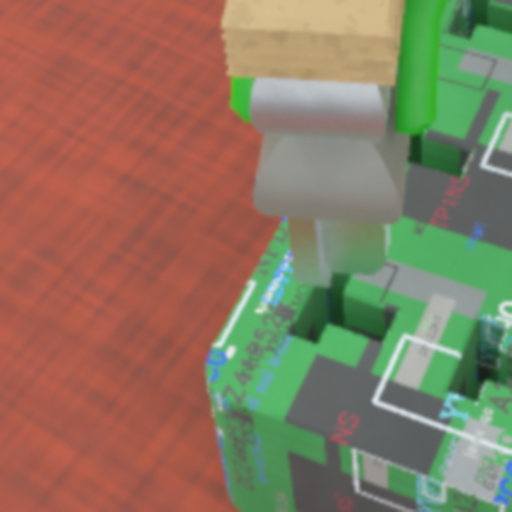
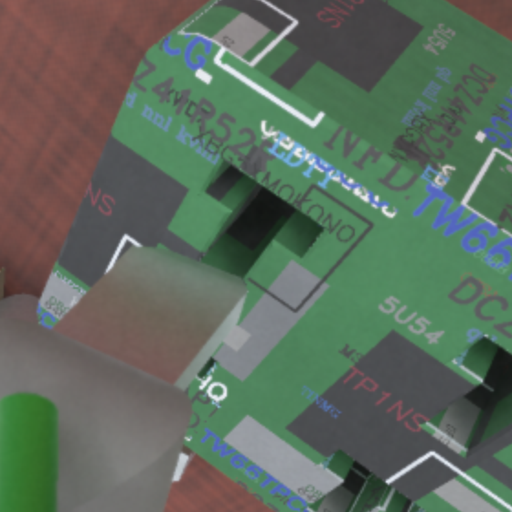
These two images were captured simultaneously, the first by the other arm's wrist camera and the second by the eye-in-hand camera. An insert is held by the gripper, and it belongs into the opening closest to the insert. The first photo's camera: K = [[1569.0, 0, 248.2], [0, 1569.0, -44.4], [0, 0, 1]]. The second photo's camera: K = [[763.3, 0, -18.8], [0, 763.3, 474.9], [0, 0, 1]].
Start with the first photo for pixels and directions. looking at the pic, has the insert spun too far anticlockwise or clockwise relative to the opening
anticlockwise
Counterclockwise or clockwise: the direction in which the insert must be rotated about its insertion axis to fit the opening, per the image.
clockwise
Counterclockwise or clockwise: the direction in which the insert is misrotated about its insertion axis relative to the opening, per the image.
counterclockwise
